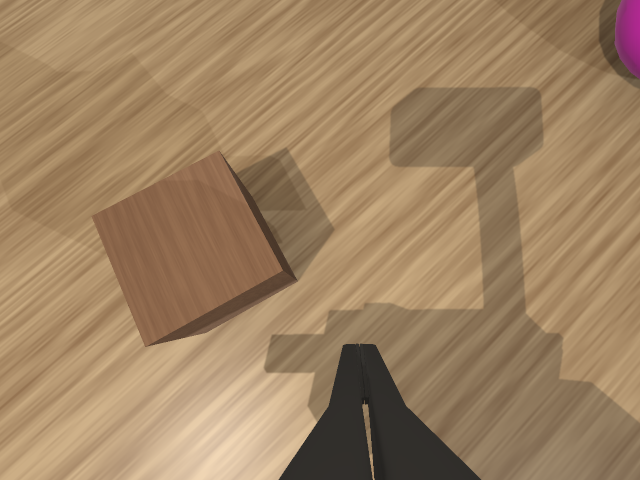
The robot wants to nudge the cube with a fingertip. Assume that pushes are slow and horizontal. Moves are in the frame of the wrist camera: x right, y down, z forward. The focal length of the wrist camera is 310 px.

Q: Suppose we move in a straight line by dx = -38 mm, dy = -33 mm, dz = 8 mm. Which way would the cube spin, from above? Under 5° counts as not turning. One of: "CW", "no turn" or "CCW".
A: CCW

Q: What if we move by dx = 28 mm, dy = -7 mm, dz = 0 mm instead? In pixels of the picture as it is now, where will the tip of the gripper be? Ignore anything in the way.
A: [441, 325]
